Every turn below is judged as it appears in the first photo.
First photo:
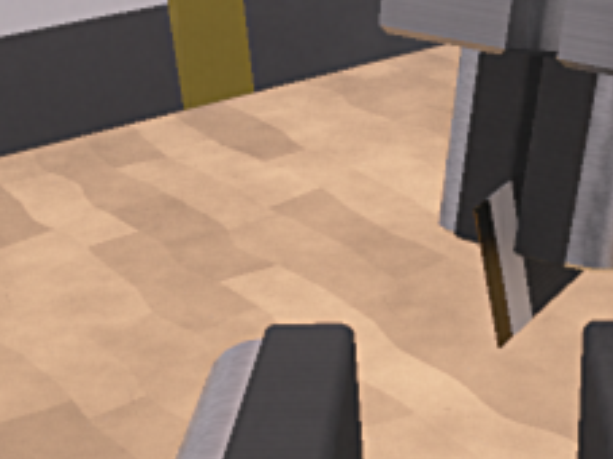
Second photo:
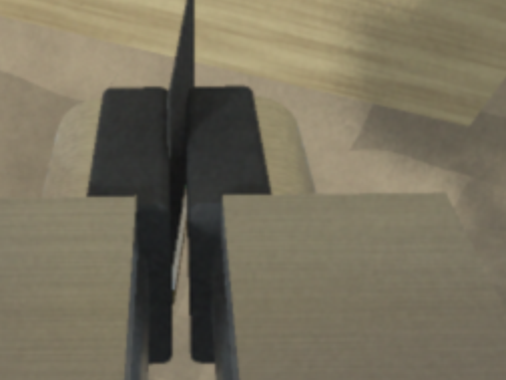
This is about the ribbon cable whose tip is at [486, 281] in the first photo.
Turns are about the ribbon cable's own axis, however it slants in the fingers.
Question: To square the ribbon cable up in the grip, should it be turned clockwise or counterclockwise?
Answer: clockwise
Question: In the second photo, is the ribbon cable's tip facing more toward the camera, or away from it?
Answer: away
